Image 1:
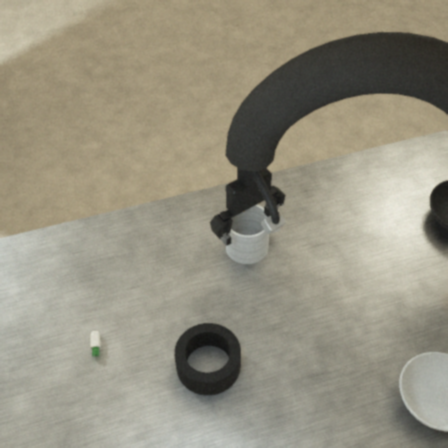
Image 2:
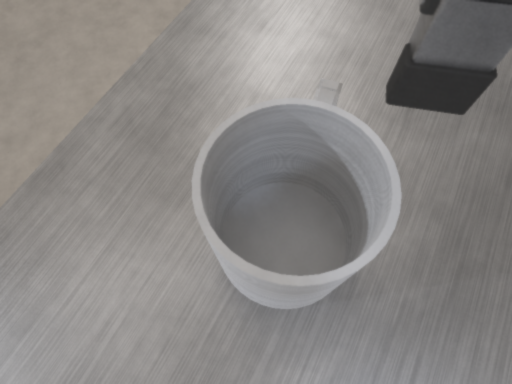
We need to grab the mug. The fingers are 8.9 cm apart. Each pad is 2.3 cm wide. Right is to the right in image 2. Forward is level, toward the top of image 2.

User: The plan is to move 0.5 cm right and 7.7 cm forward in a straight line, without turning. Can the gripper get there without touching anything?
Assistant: Yes
